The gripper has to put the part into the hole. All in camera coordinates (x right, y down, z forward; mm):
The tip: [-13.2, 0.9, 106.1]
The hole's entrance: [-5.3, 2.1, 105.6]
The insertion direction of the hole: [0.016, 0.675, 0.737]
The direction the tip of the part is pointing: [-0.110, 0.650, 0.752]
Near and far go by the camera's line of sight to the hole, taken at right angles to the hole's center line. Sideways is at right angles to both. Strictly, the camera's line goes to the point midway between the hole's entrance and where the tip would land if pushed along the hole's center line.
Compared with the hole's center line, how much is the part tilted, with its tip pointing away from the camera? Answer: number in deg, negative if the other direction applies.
3
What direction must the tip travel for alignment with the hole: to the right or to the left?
Right
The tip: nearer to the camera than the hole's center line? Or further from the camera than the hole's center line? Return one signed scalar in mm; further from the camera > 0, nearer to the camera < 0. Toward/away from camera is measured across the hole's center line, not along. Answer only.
2
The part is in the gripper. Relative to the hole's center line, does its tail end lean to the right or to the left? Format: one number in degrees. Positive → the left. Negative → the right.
-7
